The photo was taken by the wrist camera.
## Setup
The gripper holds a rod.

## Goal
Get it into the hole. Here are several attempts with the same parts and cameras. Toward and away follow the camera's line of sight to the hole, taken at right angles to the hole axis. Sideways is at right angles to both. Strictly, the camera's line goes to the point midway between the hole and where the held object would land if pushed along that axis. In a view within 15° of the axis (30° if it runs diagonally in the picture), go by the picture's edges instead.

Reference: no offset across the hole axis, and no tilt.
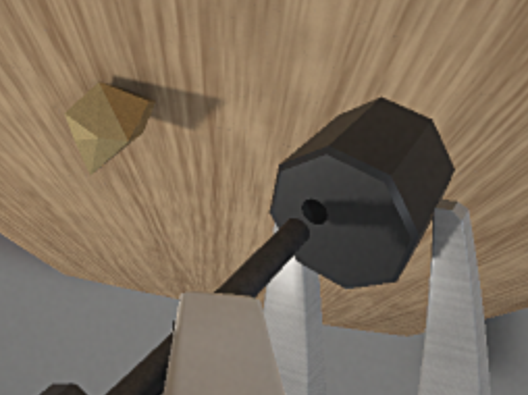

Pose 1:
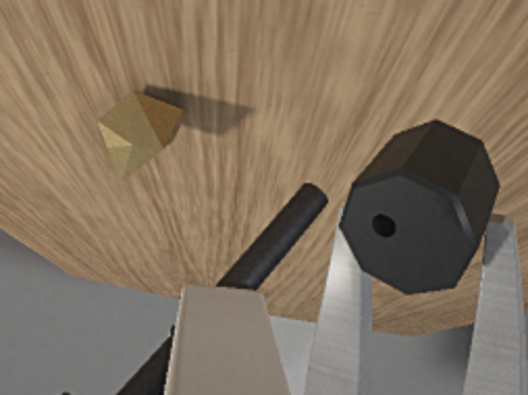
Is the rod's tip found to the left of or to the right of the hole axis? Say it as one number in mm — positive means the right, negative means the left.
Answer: -16.3
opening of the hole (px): (383, 226)
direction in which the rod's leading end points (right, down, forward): [0.64, -0.68, 0.35]

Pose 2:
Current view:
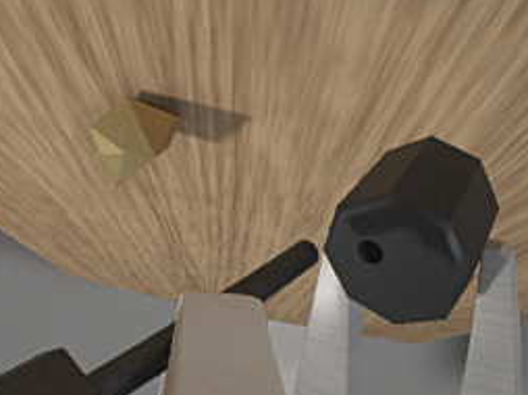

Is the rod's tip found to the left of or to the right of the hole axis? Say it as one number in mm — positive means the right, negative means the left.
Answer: -11.1
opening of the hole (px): (370, 252)
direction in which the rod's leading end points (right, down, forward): [0.68, -0.31, 0.66]

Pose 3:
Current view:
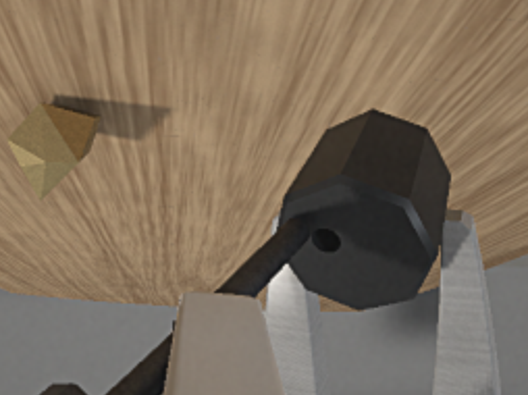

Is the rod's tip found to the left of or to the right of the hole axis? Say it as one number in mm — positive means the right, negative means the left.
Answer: -6.6
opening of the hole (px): (326, 240)
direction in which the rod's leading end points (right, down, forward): [0.60, -0.47, 0.65]

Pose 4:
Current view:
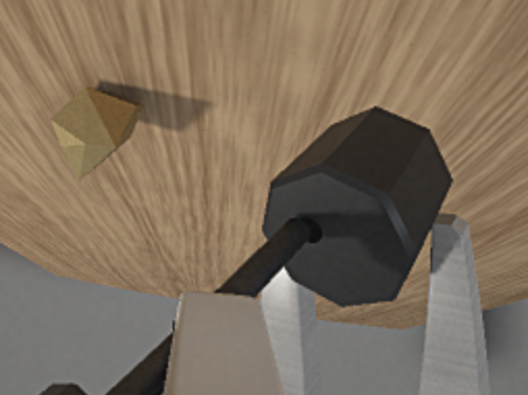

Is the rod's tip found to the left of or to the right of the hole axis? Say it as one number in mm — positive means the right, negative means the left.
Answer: -1.9
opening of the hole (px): (308, 230)
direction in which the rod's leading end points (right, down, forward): [0.60, -0.47, 0.65]

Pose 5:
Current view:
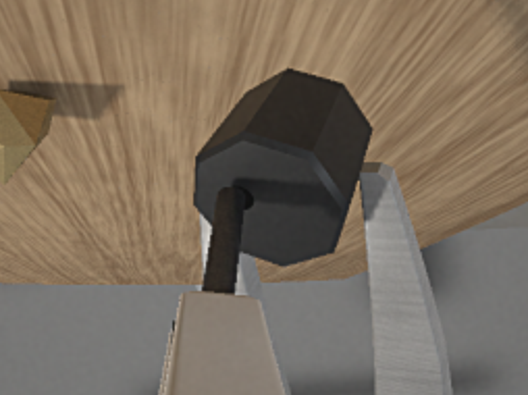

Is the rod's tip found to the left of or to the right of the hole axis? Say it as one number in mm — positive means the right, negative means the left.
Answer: -1.8
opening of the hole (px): (239, 198)
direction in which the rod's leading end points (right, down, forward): [0.11, -0.70, 0.70]

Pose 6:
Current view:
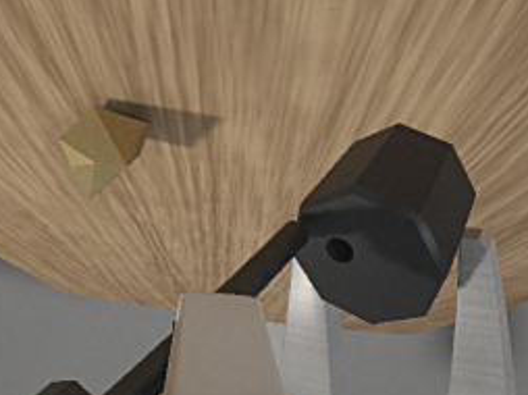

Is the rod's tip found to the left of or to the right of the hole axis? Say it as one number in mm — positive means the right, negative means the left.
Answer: -9.9
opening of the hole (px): (339, 250)
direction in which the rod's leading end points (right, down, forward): [0.60, -0.45, 0.67]

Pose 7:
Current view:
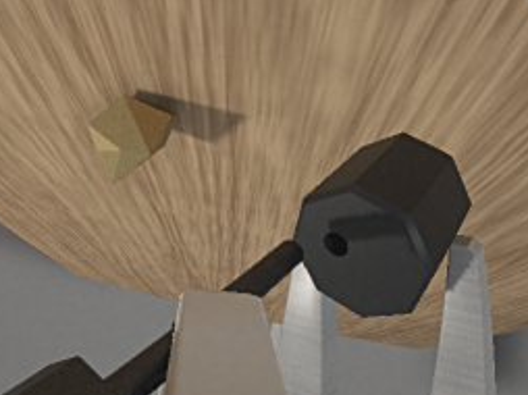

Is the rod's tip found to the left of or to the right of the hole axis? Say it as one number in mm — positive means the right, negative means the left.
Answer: -6.1
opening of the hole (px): (335, 244)
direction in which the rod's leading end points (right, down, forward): [0.58, -0.31, 0.75]
